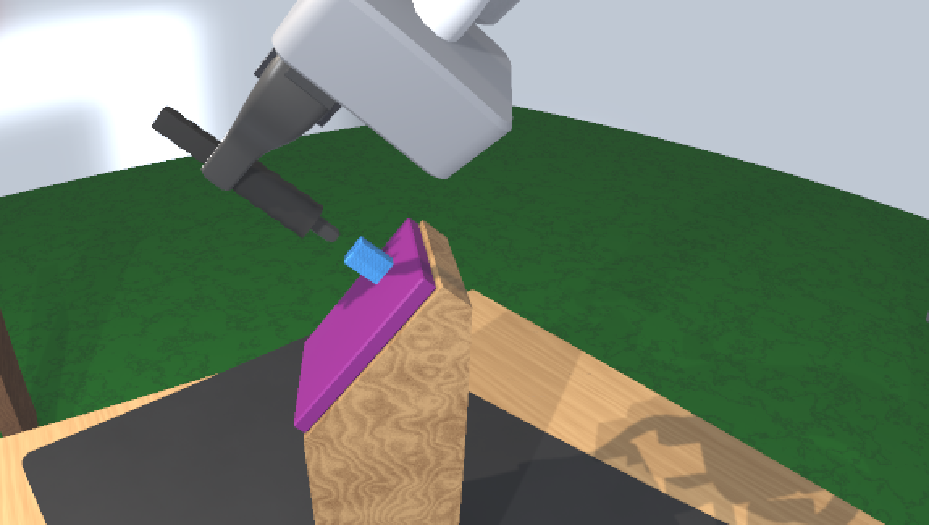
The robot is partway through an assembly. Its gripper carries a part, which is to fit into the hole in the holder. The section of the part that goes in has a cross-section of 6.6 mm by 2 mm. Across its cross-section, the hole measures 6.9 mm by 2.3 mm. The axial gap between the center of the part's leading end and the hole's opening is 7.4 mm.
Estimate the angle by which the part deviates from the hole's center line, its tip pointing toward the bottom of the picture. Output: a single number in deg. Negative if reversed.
+0.1

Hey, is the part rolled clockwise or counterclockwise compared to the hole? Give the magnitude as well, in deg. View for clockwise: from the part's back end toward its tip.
Hard to tell from this view: probably between 5.0 degrees clockwise and 39.0 degrees counterclockwise. A closer look or another angle would help.

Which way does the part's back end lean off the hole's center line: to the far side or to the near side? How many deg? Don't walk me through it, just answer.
0.3 degrees to the near side

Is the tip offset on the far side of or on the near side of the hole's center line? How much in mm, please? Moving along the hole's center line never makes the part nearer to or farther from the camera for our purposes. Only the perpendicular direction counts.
Can't tell exactly from this view: somewhere between 6.0 mm to the near side and 6.0 mm to the far side. A closer look or another angle would help.
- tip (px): (336, 238)
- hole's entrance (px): (352, 249)
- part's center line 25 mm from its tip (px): (283, 201)
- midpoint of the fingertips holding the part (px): (219, 172)
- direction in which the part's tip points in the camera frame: [0.79, 0.55, 0.27]
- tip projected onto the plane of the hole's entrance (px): (352, 249)
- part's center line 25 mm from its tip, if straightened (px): (283, 201)
